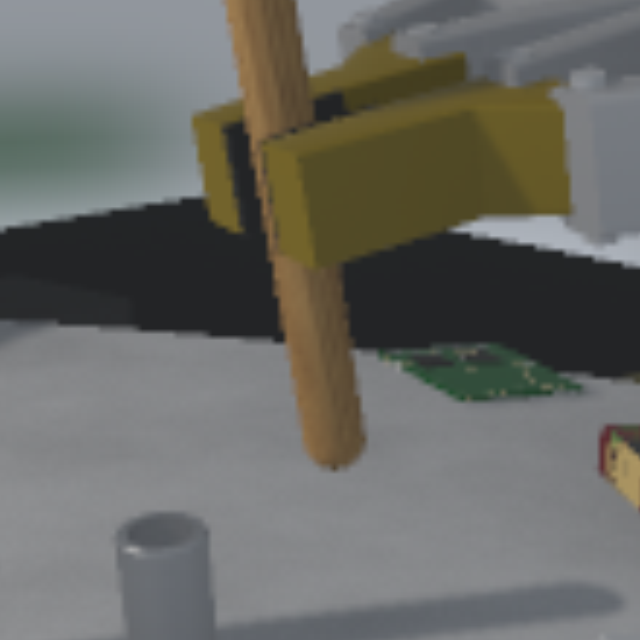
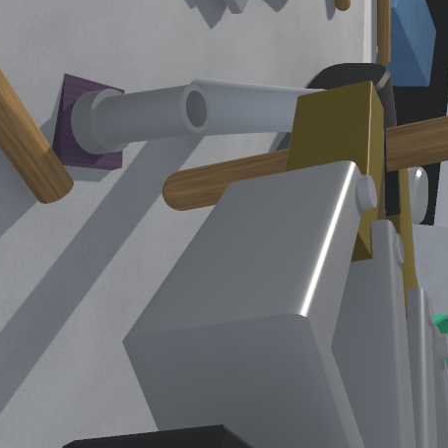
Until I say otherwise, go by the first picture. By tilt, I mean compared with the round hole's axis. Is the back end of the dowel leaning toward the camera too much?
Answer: Yes
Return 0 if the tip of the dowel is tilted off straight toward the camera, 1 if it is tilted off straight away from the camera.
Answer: 1
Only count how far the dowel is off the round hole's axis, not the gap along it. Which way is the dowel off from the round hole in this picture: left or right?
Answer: right
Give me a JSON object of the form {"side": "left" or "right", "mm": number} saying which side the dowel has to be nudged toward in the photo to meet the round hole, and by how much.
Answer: {"side": "left", "mm": 25.1}
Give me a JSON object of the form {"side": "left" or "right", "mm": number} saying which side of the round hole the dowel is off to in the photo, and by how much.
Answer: {"side": "right", "mm": 25.1}
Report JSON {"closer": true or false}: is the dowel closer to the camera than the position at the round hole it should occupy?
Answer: {"closer": false}
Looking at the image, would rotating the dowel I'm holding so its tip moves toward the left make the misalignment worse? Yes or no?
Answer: No
